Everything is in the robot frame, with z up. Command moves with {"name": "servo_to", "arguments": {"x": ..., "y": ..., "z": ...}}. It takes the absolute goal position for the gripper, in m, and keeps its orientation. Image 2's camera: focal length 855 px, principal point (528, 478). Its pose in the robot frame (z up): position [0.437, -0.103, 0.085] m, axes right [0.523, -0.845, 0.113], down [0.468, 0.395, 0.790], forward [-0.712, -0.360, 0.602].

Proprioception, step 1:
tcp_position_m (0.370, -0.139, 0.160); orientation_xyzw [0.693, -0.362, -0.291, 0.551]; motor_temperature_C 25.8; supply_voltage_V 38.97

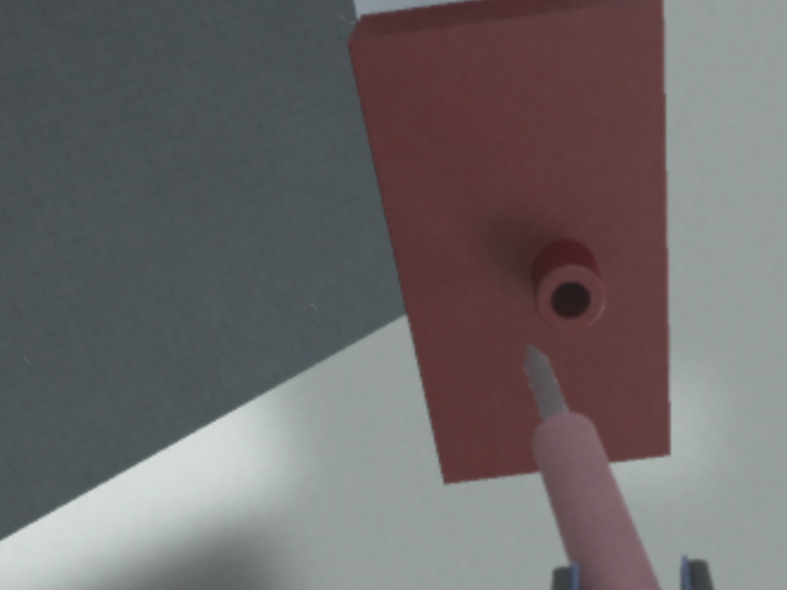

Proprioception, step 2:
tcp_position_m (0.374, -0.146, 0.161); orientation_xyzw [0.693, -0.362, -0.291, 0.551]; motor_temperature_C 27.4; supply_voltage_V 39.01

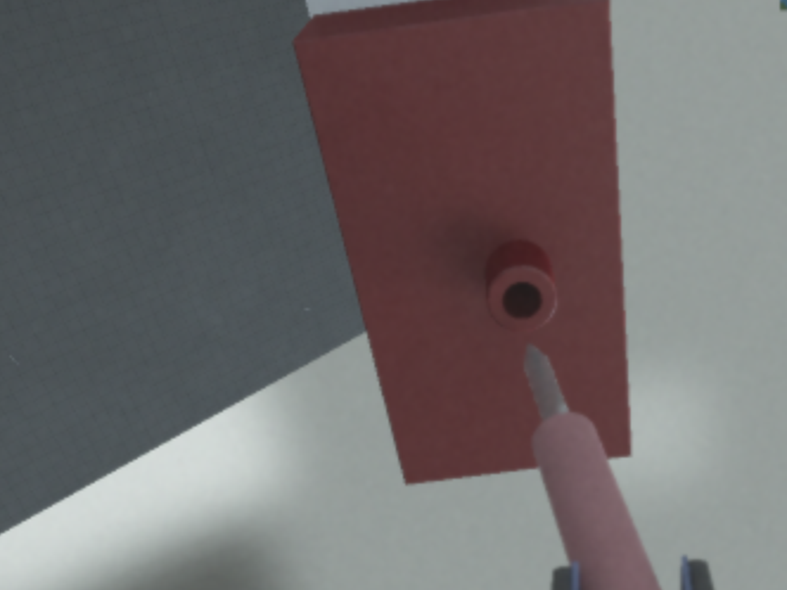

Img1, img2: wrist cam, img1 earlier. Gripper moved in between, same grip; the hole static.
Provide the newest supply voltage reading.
39.01 V

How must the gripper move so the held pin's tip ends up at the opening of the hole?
{"name": "servo_to", "arguments": {"x": 0.372, "y": -0.147, "z": 0.154}}

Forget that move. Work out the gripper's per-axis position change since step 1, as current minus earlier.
(0.004, -0.007, 0.001)
